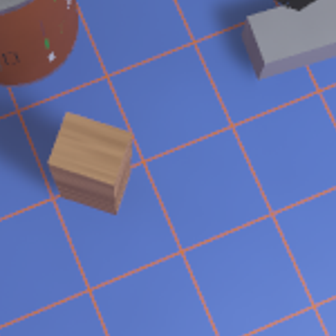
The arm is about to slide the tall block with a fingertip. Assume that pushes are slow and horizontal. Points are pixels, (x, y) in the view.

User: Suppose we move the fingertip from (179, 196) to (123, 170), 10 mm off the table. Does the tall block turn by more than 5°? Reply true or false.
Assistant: true

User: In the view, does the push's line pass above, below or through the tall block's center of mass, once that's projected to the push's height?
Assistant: Above it

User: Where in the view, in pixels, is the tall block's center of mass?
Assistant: (93, 167)

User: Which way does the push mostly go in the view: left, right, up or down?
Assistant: left
